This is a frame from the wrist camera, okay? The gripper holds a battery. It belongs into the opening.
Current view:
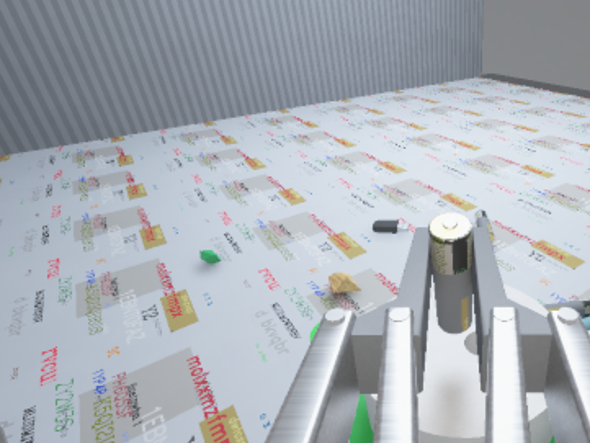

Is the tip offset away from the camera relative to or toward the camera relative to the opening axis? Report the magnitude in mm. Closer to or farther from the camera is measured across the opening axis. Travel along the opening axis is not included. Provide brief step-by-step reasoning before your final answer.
Tip at [454, 319], opening at [481, 342]
Gap along the axis ≈ 18.6 mm
Pushed straight in, it lands at [455, 352]
Its miss has a component of 10.3 px toward the camera
Scale that way ≈ 1.76 px/mm
Offset = 10.3 / 1.76 = 5.9 mm
=> toward, 5.9 mm
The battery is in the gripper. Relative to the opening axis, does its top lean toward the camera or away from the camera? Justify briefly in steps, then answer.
If it were straight, the battery would be seen about 47° from end-on
It's seen about 37° from end-on
Its top leans 47 - 37 = 10° toward the camera, so its tip points away from the camera
=> toward
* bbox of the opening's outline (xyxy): [464, 330, 498, 356]
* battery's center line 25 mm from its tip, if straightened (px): [454, 269]
